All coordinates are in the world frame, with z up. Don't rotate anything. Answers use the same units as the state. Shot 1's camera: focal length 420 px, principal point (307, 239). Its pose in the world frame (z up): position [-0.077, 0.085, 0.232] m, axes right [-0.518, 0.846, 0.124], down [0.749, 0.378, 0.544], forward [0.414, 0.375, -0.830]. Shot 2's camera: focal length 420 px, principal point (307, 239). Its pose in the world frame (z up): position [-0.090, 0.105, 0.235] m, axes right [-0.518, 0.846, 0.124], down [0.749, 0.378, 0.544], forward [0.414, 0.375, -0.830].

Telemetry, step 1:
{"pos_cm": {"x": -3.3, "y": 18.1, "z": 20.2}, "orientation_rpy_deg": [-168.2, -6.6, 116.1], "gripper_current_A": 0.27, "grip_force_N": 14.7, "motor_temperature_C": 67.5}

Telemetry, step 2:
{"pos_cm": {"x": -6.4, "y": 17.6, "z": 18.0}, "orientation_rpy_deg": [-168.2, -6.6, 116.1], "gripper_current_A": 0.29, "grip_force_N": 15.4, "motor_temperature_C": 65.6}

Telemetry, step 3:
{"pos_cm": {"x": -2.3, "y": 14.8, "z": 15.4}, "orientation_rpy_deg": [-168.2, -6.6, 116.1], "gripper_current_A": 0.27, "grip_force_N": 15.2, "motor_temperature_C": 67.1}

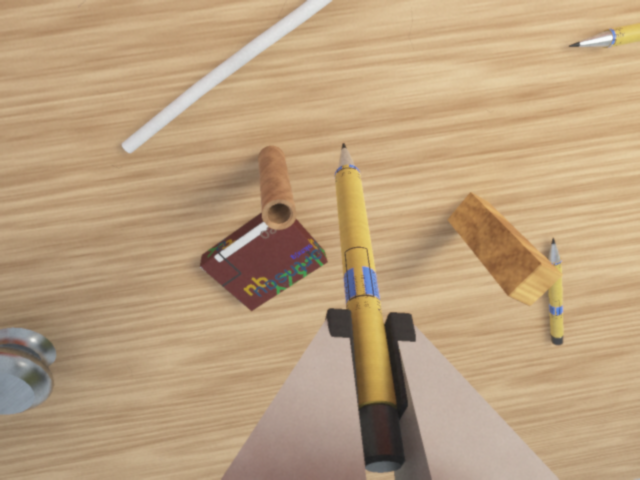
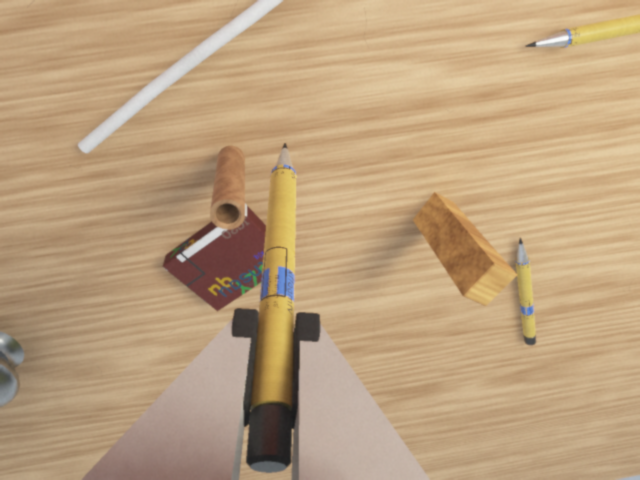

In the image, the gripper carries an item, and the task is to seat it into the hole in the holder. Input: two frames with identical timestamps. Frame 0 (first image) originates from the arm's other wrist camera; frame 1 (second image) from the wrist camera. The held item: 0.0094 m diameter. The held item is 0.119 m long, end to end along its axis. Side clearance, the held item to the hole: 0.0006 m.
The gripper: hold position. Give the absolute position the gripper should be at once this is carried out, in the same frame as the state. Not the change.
{"x": -2.3, "y": 14.8, "z": 15.4}

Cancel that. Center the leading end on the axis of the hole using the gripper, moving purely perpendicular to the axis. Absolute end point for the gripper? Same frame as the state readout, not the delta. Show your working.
Now at {"x": -2.3, "y": 14.8, "z": 15.4}
Move by {"x": 4.3, "y": -0.5, "z": 0.0}
x: -2.3 + 4.3 = 2.0
y: 14.8 - 0.5 = 14.3
z: 15.4 + 0.0 = 15.4
=> {"x": 2.0, "y": 14.3, "z": 15.4}
